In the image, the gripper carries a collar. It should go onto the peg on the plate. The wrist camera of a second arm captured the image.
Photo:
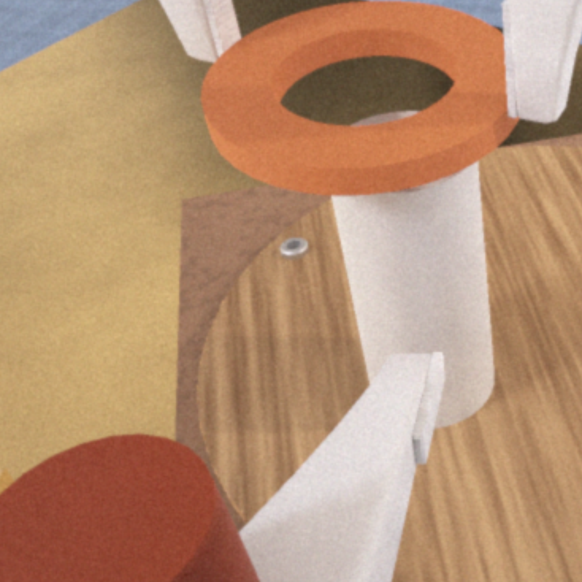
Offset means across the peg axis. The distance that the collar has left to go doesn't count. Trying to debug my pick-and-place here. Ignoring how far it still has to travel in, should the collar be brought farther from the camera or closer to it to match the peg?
Farther
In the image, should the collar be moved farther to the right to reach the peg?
Yes
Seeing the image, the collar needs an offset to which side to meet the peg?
The right
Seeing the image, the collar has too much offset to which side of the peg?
The left
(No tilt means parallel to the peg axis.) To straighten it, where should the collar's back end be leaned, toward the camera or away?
It should be leaned away from the camera.
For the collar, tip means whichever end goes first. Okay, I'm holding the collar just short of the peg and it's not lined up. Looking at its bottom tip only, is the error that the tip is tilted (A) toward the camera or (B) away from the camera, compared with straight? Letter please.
B
